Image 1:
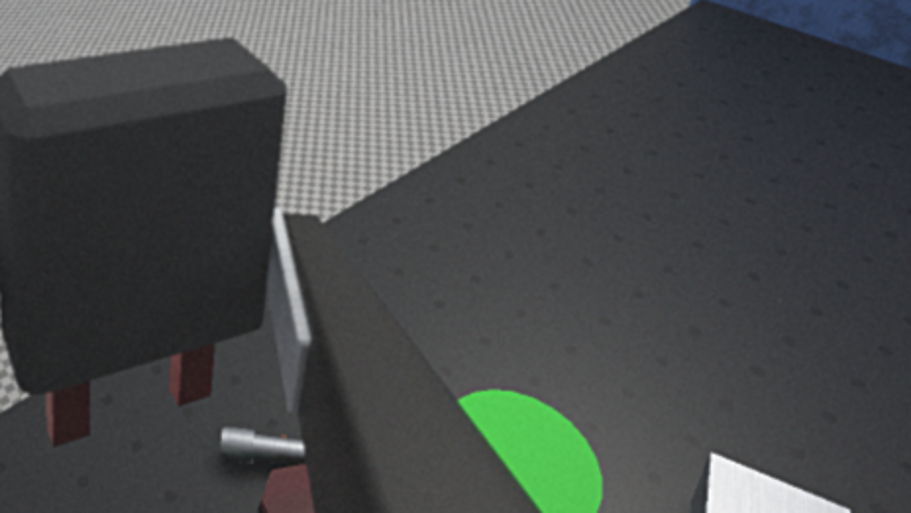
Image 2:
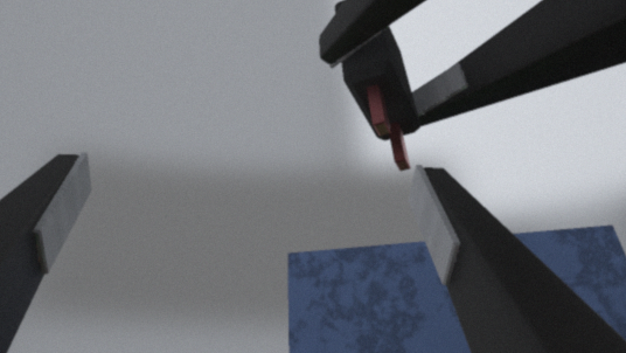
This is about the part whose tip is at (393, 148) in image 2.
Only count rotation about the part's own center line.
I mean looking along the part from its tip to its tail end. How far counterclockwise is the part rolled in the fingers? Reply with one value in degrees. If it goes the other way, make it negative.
-22.2

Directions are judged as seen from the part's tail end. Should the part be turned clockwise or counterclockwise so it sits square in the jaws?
clockwise
